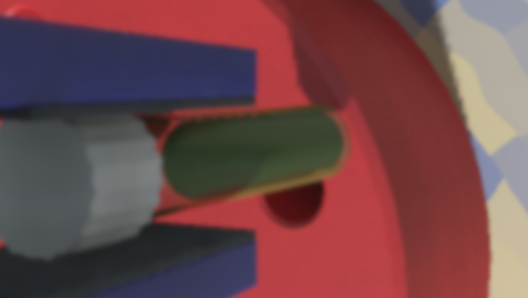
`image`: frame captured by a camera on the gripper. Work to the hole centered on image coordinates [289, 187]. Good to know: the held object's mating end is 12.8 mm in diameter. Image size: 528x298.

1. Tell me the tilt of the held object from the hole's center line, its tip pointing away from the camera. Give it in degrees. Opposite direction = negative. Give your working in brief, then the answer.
If it were straight, the held object would be seen about 29° from end-on
It's seen about 24° from end-on
Its tail end leans 29 - 24 = 5° nearer to the camera, so its tip points further from the camera
So: +5
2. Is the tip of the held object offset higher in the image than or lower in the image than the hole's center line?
Higher
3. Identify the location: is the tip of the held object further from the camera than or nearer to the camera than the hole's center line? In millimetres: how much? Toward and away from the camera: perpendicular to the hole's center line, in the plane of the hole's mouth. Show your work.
Tip at [317, 141], hole at [289, 187]
Gap along the axis ≈ 9.6 mm
Pushed straight in, it lands at [343, 136]
Its miss has a component of 65.1 px nearer to the camera
Scale that way ≈ 4.81 px/mm
Offset = 65.1 / 4.81 = 13.5 mm
So: Nearer, 13.5 mm
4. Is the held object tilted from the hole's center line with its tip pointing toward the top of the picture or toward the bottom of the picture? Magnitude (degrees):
Down, 1°
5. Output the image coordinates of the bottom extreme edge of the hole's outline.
[298, 223]
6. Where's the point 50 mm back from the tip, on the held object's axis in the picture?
[160, 165]
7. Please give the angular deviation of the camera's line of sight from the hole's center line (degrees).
31°
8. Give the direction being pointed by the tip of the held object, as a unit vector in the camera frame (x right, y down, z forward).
[0.50, 0.00, 0.87]
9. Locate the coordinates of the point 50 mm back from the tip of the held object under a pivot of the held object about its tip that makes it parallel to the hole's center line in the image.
[135, 181]
